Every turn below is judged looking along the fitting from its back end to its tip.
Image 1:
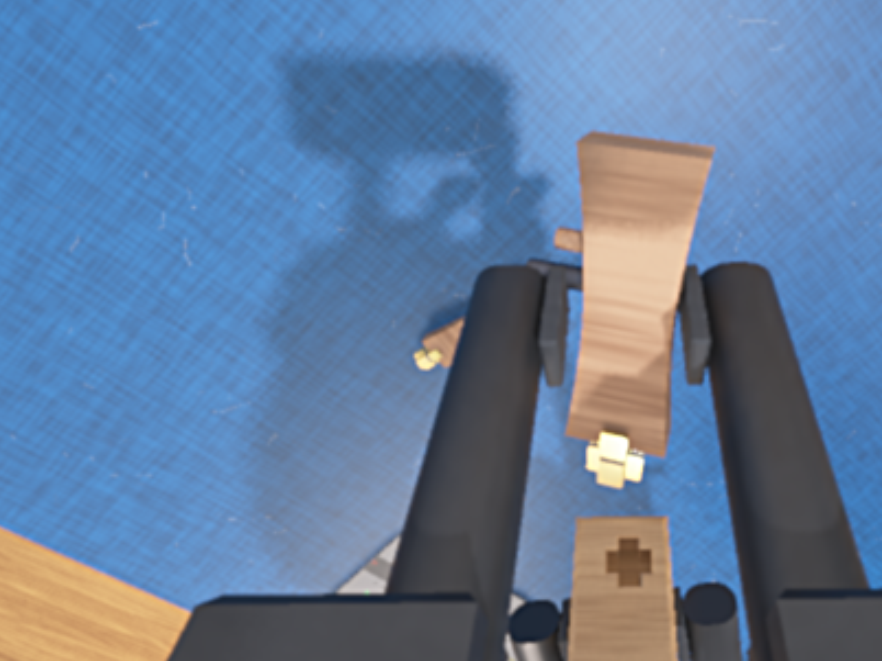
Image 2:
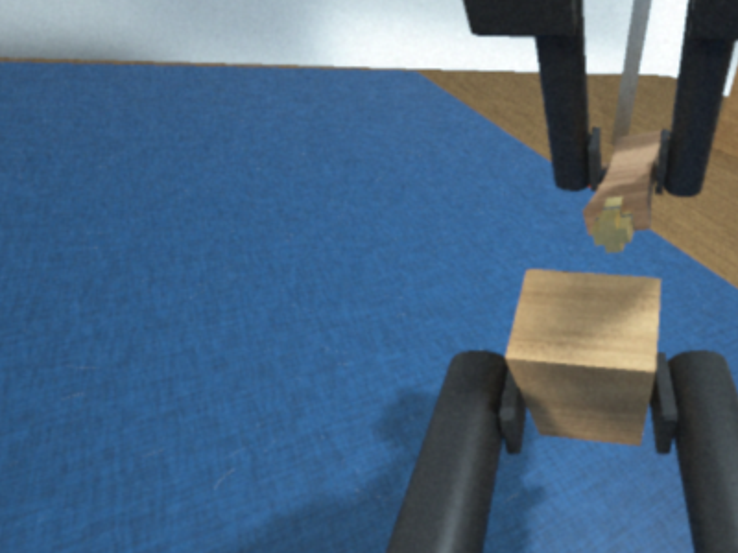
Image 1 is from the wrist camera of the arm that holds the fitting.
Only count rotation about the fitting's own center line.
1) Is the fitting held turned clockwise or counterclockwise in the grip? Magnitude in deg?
clockwise, 13 degrees
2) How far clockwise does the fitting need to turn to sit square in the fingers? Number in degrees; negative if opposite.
-13
